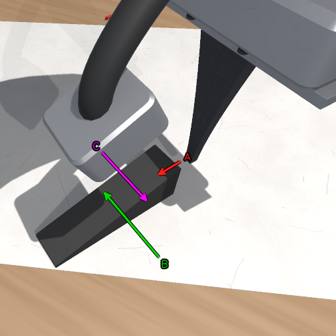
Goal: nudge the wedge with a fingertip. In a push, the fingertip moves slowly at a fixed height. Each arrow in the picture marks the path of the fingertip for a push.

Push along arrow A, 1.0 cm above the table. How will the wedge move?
It slides along with almost no turn.
